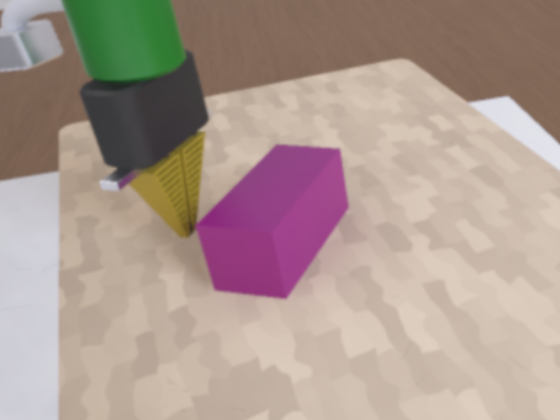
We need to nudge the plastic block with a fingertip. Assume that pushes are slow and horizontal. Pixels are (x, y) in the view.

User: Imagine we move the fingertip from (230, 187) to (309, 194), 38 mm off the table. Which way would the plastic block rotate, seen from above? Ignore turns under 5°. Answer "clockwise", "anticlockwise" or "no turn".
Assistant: clockwise
